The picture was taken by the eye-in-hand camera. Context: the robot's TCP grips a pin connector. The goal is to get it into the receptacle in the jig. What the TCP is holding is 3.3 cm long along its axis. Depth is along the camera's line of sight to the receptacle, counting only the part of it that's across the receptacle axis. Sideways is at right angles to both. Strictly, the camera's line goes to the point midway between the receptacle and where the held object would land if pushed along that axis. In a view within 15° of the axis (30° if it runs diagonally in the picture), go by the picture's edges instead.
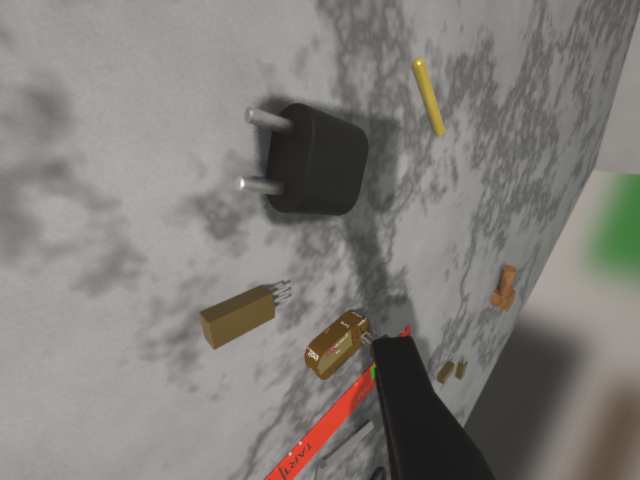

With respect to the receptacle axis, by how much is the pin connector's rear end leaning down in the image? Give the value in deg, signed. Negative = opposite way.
8
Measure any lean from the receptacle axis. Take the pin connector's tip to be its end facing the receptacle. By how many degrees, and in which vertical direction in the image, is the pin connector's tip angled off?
8° up
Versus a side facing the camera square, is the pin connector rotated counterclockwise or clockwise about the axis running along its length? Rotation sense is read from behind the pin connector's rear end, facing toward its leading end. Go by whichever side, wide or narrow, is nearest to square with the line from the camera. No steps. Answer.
clockwise
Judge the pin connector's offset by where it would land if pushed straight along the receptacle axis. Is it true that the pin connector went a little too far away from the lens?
Yes
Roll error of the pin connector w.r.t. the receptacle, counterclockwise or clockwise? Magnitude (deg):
Unclear from this view: probably between 25° clockwise and 5° counterclockwise. I'd look again from closer, or from another side.
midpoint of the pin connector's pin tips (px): (367, 335)
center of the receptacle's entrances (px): (357, 334)
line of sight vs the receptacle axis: 62°
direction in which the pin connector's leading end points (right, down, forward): [-0.56, -0.37, 0.75]
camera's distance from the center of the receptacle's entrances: 16.7 cm
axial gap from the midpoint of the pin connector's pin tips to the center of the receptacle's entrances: 3.6 mm
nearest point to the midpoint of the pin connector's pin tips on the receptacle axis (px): (362, 338)
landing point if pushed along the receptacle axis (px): (362, 331)
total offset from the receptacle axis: 3.8 mm
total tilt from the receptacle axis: 9°
